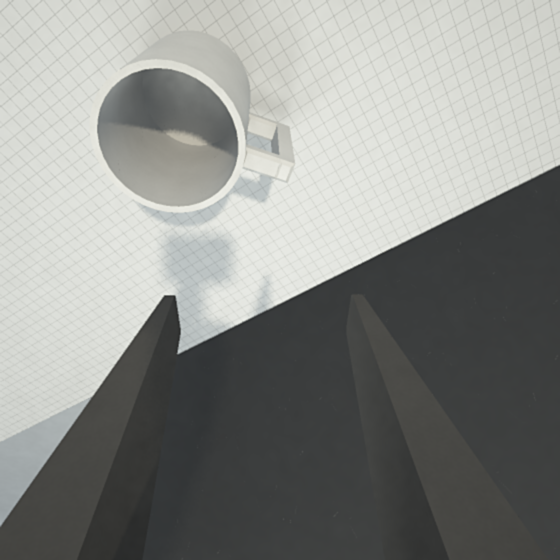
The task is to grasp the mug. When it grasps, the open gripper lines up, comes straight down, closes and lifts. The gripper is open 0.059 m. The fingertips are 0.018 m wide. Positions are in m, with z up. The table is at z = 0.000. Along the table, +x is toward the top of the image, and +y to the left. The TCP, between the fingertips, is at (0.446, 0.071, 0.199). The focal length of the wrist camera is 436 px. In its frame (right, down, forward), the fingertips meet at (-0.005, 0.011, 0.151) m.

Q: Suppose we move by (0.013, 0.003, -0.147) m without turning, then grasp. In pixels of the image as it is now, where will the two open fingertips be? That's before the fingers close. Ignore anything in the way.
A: (209, 136) and (307, 137)

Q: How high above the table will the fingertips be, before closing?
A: 0.053 m

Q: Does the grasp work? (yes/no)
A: yes

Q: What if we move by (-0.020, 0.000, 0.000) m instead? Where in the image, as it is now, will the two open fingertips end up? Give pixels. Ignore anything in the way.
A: (185, 353) and (343, 351)

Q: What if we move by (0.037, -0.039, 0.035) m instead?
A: (300, 284) and (549, 284)
